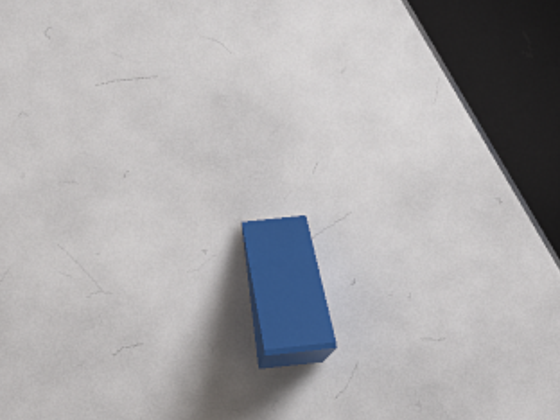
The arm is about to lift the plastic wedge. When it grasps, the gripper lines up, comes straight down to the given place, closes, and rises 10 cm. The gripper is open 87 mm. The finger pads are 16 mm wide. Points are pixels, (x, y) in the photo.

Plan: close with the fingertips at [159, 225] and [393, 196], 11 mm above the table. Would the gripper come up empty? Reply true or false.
true
